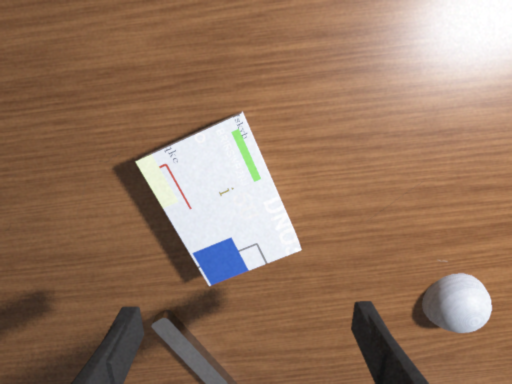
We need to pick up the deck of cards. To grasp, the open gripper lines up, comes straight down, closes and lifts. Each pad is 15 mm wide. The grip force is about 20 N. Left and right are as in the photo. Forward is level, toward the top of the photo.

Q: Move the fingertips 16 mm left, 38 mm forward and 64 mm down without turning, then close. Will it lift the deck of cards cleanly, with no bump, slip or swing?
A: Yes

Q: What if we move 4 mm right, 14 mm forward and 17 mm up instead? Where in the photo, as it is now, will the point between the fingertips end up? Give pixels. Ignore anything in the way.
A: (259, 322)

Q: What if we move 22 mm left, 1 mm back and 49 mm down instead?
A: (214, 264)
